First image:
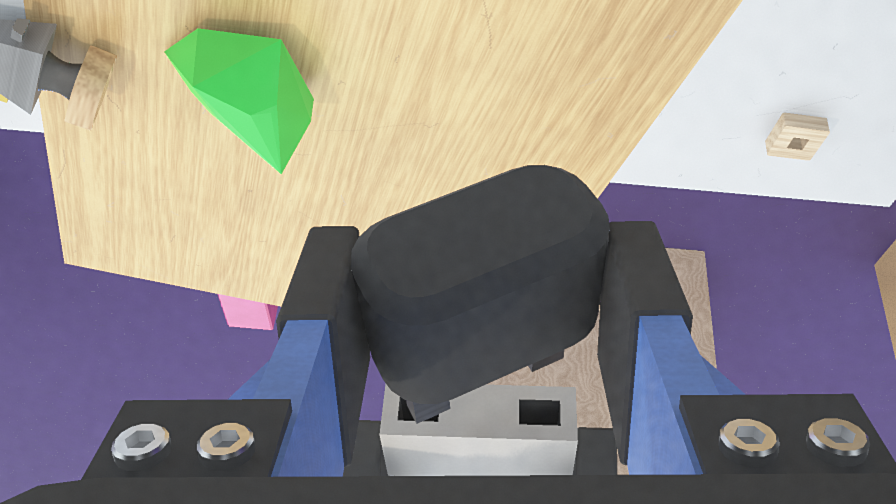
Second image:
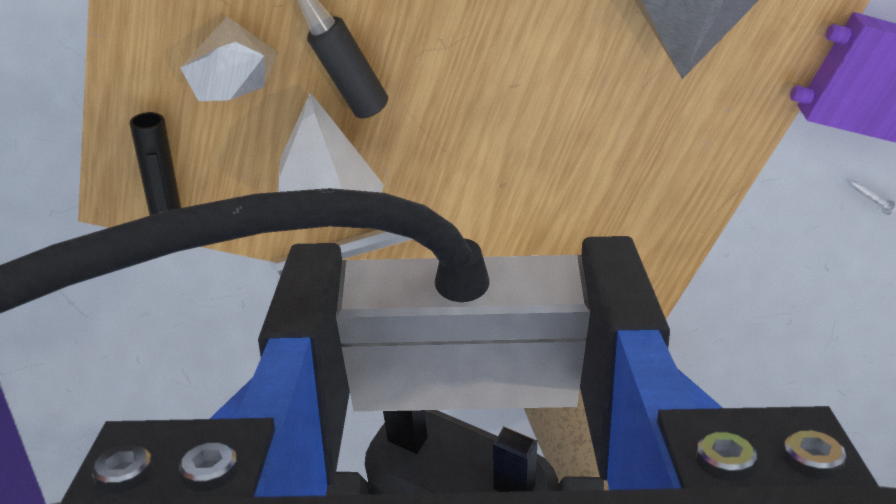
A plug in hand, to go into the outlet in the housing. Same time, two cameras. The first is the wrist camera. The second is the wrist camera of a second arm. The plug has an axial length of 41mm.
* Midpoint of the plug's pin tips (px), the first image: (486, 382)
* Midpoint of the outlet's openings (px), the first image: (479, 410)
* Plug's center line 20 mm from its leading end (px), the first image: (483, 316)
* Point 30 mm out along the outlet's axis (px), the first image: (476, 314)
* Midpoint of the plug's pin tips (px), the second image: (456, 415)
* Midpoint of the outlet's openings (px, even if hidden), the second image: (464, 380)
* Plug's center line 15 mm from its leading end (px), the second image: (459, 462)
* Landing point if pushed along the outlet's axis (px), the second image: (455, 381)
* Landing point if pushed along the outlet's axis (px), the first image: (486, 411)
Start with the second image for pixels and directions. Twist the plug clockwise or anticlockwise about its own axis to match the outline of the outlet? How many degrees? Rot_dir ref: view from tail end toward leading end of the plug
Clockwise, 29 degrees
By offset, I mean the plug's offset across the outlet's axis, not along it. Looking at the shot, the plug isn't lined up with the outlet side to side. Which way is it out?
Left
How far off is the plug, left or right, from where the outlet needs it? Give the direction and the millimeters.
1.4 mm left
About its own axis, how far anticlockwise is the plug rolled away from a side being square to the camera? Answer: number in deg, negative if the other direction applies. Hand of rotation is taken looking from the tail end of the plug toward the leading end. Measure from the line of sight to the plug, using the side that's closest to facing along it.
31
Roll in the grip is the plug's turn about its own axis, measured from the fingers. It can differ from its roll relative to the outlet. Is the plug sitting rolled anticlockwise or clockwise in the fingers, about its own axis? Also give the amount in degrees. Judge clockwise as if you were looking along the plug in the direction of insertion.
Anticlockwise, 26 degrees
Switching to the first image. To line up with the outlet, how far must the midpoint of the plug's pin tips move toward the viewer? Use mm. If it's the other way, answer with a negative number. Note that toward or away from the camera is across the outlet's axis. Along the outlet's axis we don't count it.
-0.2
